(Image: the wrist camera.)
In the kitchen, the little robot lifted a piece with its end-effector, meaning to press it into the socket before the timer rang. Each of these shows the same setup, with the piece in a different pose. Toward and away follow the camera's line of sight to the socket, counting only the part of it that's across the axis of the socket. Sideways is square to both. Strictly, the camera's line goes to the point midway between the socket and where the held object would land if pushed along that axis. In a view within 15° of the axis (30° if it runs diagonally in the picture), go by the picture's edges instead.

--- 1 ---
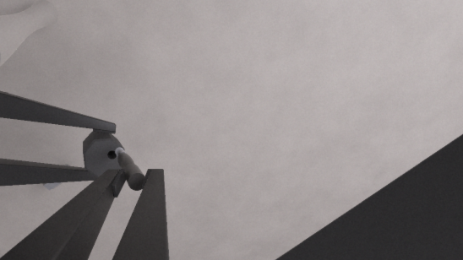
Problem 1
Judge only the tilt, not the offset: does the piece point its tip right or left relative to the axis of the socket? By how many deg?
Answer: 0 degrees

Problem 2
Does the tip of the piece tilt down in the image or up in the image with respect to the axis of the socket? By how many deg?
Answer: 0 degrees
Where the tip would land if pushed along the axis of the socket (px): (118, 149)
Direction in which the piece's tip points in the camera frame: [-0.36, -0.25, 0.90]

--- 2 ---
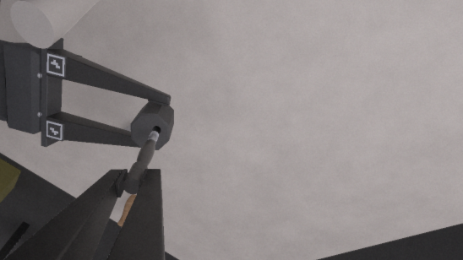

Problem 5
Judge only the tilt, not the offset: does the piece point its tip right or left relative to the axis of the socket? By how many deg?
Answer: 0 degrees

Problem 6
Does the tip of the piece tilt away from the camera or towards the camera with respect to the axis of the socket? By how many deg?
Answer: 0 degrees
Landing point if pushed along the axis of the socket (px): (156, 130)
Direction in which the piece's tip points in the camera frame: [0.01, -0.43, 0.90]

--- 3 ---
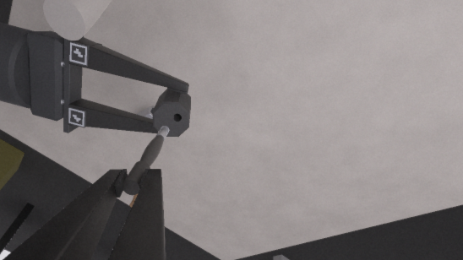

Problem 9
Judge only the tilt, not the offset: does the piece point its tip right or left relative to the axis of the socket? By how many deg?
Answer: 6 degrees right

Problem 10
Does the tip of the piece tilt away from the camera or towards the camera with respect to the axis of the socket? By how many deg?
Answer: 2 degrees towards
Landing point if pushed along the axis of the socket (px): (168, 117)
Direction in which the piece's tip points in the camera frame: [0.12, -0.49, 0.86]

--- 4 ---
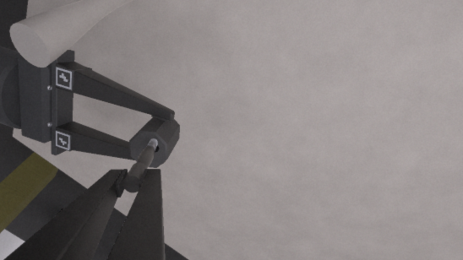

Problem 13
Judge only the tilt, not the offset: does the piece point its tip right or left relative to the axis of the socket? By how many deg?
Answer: 8 degrees left

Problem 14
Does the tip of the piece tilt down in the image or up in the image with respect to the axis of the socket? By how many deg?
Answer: 6 degrees down
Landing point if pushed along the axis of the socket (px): (154, 141)
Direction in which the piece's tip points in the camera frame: [0.00, -0.35, 0.94]

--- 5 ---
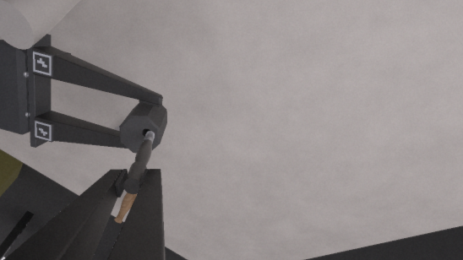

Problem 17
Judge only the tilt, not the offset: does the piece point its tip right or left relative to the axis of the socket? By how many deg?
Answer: 2 degrees left

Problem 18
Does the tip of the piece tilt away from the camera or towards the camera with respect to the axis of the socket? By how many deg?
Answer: 3 degrees away
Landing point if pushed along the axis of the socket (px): (150, 133)
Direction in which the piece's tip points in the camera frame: [-0.03, -0.43, 0.90]

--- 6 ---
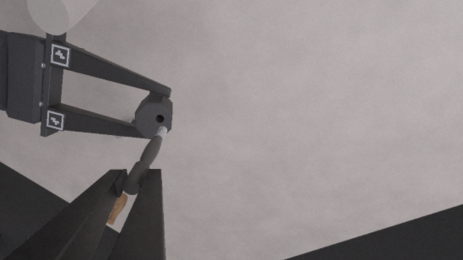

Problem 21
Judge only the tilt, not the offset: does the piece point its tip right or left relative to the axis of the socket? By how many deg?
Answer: 9 degrees right

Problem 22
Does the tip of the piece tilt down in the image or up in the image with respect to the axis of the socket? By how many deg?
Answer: 5 degrees up
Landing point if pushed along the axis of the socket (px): (164, 120)
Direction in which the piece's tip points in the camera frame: [0.10, -0.48, 0.87]

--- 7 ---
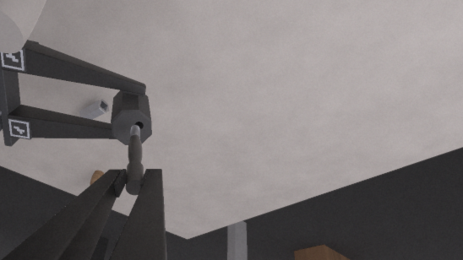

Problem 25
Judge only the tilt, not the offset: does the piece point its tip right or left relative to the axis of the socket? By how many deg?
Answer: 1 degree right

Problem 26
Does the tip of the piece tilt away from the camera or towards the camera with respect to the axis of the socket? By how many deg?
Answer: 6 degrees away
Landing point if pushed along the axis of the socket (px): (135, 122)
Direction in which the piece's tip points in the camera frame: [-0.18, -0.49, 0.85]
